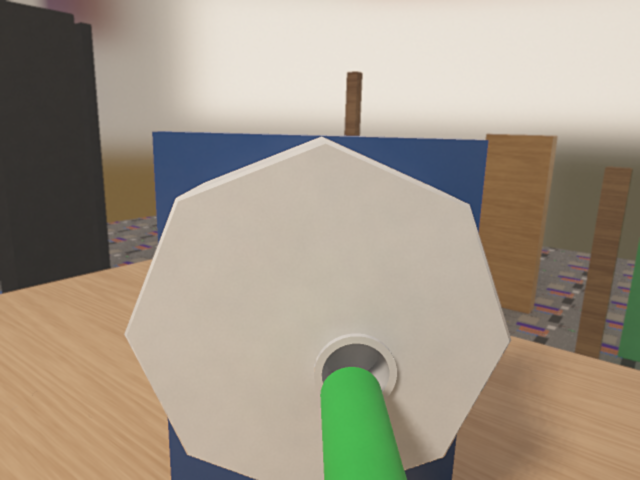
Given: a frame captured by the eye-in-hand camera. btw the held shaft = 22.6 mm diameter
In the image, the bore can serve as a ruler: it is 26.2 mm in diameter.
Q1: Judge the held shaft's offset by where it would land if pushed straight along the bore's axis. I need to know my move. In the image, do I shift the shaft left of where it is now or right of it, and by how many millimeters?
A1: Right of it, 3.0 mm
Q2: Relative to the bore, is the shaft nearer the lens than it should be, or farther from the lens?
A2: Farther
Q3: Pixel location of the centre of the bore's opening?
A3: x=355, y=374
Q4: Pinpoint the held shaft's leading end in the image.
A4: x=350, y=393
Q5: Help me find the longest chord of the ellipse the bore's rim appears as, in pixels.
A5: 68
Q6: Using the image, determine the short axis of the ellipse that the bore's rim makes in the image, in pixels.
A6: 61
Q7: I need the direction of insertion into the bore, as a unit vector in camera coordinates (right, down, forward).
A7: [-0.02, -0.23, 0.97]
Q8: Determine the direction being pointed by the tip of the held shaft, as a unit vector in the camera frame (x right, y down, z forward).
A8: [-0.02, -0.23, 0.97]
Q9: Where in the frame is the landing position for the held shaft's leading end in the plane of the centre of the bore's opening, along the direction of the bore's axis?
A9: x=348, y=380
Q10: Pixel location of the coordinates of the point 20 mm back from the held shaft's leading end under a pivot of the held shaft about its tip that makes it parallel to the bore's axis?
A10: x=356, y=426
